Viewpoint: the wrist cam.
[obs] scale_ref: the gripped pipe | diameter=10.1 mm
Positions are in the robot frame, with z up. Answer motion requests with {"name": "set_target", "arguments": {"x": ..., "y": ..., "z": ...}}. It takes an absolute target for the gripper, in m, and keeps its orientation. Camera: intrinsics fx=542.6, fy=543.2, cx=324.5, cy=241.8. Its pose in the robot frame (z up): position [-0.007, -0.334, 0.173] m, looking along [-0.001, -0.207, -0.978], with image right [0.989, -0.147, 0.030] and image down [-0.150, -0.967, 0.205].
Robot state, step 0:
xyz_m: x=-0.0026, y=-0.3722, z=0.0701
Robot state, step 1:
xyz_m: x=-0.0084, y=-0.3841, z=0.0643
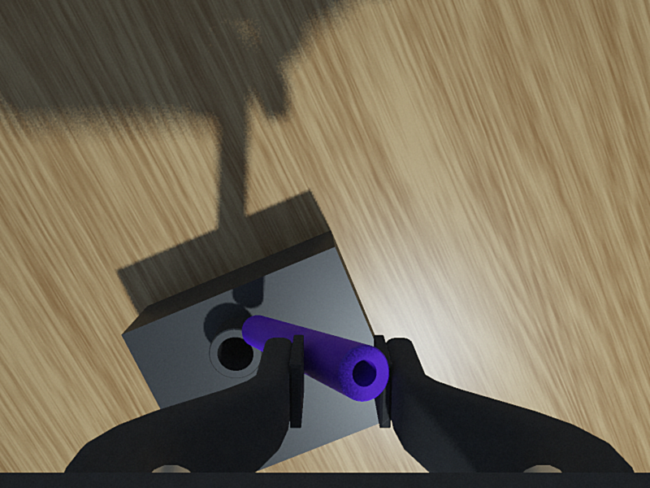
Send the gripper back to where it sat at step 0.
{"name": "set_target", "arguments": {"x": -0.0026, "y": -0.3722, "z": 0.0701}}
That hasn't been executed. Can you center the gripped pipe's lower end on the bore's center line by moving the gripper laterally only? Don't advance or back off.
{"name": "set_target", "arguments": {"x": -0.0174, "y": -0.3922, "z": 0.0643}}
